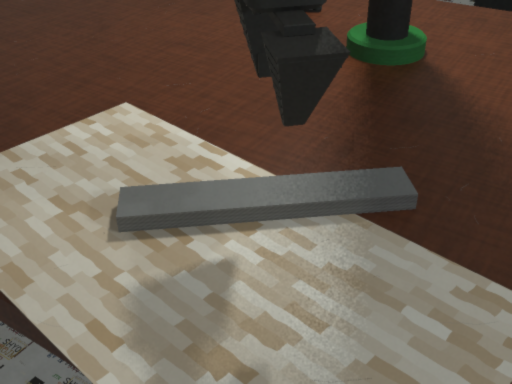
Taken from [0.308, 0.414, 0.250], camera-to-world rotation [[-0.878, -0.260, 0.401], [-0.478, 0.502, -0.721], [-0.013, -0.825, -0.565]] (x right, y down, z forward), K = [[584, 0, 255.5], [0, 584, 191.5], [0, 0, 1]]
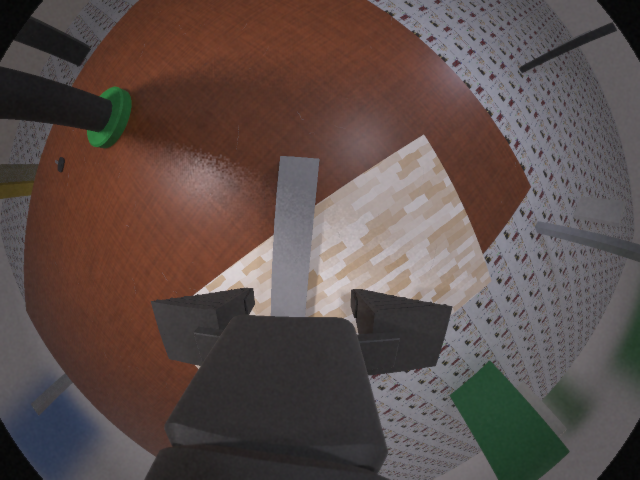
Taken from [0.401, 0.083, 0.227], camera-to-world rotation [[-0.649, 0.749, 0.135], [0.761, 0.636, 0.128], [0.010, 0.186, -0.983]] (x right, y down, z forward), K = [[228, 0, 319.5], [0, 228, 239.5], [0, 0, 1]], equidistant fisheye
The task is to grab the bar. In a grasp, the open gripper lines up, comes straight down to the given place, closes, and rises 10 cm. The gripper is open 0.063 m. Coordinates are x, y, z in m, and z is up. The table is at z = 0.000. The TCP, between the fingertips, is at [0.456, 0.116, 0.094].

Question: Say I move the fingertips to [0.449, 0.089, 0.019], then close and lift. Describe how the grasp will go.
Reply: The fingers miss it, and close on air.
